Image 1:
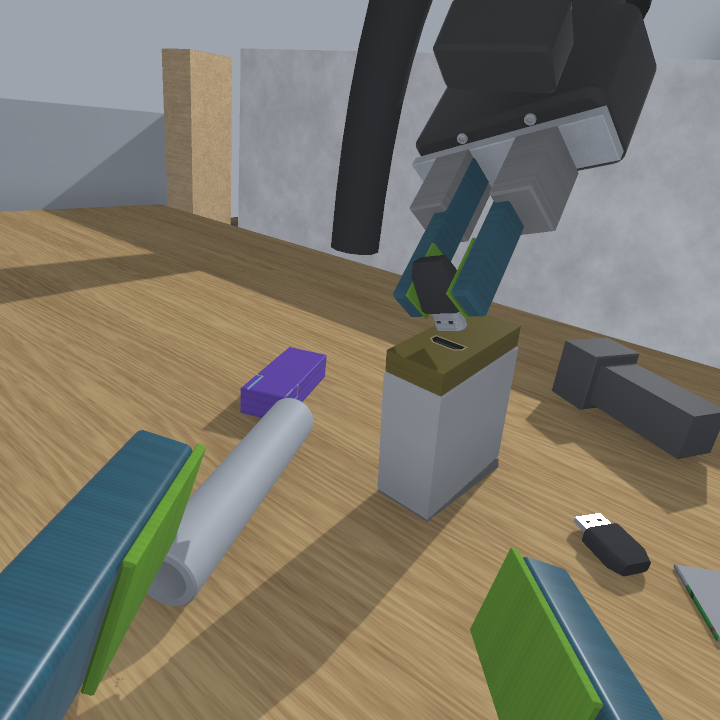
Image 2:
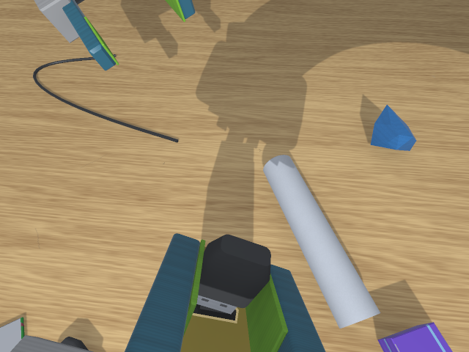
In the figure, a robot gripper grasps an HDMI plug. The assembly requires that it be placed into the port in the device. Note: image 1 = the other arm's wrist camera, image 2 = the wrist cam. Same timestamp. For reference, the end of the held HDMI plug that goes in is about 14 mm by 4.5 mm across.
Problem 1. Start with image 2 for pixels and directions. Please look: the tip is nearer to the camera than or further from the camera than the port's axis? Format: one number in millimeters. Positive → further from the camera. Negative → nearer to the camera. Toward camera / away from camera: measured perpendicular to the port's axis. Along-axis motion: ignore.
+0.4
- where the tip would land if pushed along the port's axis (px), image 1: (448, 344)
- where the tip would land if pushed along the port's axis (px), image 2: (213, 308)
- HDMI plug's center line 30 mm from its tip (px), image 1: (429, 261)
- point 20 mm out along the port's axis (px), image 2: (212, 289)
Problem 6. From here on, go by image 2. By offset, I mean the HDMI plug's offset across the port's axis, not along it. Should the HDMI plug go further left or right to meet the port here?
right
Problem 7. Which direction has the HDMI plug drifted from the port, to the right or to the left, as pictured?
It has drifted to the left.
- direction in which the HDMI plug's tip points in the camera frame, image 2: [-0.34, 0.71, 0.62]
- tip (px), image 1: (450, 328)
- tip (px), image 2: (211, 301)
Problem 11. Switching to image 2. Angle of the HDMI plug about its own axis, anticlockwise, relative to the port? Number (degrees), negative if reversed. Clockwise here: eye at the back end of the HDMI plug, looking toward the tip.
0
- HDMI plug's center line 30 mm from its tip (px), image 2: (245, 251)
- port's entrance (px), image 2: (215, 308)
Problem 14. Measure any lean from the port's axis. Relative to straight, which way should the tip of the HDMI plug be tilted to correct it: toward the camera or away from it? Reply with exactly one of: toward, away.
away
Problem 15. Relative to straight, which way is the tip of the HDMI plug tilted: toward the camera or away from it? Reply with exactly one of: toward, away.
toward
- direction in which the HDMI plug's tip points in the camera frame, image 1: [0.34, 0.86, 0.39]
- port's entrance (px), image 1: (447, 343)
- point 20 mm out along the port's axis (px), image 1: (452, 299)
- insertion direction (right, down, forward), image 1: [-0.03, 0.88, 0.48]
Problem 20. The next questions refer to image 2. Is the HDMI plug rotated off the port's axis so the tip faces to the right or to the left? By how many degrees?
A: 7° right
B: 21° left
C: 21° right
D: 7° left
B
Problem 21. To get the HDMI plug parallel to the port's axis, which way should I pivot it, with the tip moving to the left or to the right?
right
